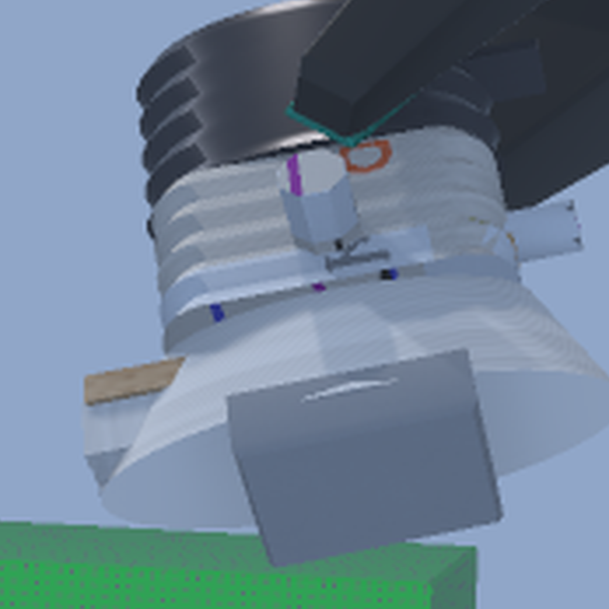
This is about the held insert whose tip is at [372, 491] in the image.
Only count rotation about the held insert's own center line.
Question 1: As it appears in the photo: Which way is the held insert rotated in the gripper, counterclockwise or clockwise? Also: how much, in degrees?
counterclockwise, 20°
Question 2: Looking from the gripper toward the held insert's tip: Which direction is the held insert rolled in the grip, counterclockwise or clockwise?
clockwise
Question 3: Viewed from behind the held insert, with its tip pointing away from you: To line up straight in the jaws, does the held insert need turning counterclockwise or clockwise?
counterclockwise
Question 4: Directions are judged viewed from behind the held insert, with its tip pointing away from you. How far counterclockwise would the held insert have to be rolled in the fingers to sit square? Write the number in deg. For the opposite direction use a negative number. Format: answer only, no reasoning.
+20
